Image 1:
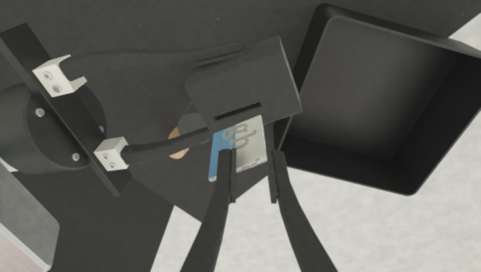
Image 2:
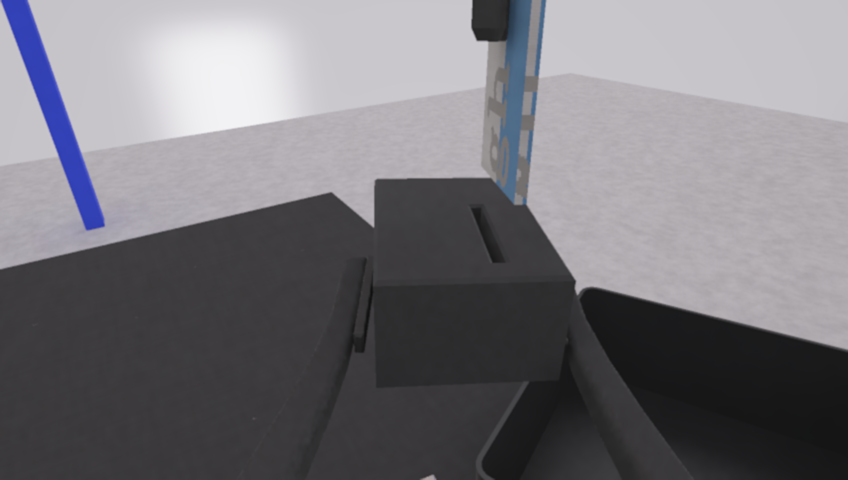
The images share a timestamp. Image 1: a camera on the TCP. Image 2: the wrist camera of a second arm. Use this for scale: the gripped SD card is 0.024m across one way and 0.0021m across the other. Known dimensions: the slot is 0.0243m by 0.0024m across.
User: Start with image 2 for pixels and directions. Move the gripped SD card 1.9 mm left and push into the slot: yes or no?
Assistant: No. Tilt the gripped SD card's back end 4° toward the camera, pivoting on its leading end. Turn it 3° clockwise, as seen from its back end. Then make that move, and slide it straight in.
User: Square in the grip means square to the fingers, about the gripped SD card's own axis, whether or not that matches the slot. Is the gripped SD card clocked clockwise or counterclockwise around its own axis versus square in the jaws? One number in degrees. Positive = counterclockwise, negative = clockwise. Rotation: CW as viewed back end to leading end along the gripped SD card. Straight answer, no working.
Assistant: 27
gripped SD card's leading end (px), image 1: [237, 125]
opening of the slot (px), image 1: [237, 112]
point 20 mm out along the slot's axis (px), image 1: [234, 135]
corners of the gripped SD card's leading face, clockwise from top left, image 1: [213, 133], [260, 114], [261, 118], [215, 136]
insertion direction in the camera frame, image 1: [0.05, -0.57, 0.82]
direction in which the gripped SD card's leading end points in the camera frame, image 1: [-0.01, -0.55, 0.83]
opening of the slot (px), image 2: [486, 230]
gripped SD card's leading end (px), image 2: [501, 183]
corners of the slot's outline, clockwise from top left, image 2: [470, 205], [481, 205], [506, 261], [493, 261]
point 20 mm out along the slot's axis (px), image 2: [495, 127]
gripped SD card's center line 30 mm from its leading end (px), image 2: [514, 5]
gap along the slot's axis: 9.4 mm
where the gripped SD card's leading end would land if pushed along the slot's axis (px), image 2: [496, 229]
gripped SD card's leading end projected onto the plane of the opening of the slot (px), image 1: [238, 115]
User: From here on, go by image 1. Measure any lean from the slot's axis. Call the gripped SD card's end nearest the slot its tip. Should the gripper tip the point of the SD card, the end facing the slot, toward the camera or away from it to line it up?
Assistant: Toward the camera
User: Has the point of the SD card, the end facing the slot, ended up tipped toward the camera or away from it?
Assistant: Away from it
